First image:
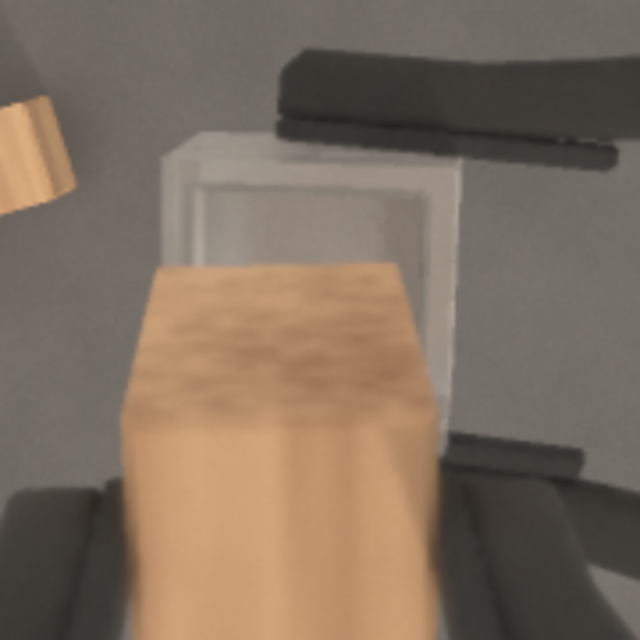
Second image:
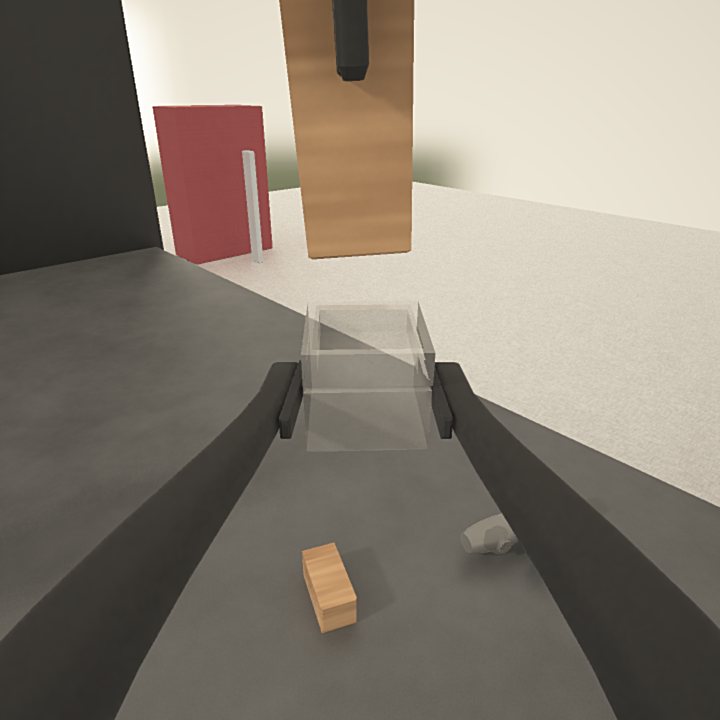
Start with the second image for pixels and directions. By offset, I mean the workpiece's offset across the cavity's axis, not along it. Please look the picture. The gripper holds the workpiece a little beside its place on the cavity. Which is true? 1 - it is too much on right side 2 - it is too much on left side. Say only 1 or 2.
2
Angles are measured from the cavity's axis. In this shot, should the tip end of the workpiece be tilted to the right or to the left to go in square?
It should be tilted to the left.
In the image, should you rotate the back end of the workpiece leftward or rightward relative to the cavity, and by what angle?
Rightward, 3°
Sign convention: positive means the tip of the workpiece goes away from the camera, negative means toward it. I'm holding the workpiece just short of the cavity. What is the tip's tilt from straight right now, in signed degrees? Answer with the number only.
7
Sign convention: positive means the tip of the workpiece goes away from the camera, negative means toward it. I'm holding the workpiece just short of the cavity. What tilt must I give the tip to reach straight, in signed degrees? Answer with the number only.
-7
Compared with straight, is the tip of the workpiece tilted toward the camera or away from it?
The tip is tilted 7° away from the camera.
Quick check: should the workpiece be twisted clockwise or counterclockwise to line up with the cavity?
clockwise
